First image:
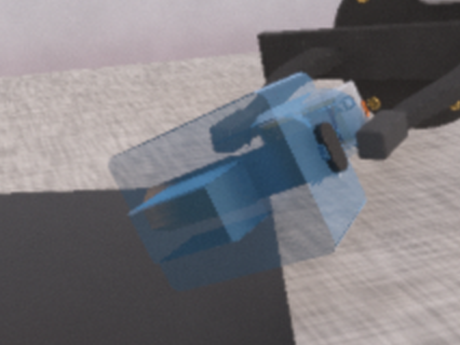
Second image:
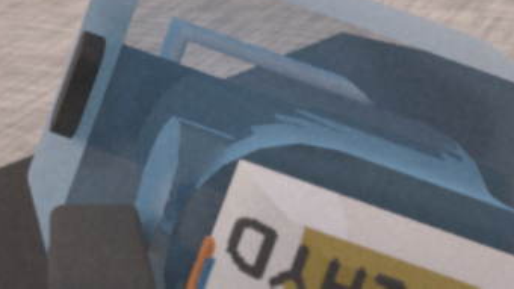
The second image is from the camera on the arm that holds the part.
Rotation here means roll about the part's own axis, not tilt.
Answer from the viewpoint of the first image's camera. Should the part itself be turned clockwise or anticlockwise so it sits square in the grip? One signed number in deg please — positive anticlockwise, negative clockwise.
-20

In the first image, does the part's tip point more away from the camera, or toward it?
toward

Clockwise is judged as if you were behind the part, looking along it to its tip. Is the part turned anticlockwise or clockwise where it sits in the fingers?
clockwise

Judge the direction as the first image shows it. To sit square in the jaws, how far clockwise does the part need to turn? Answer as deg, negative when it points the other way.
20

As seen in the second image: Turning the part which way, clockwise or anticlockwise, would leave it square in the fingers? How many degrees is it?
20 deg anticlockwise
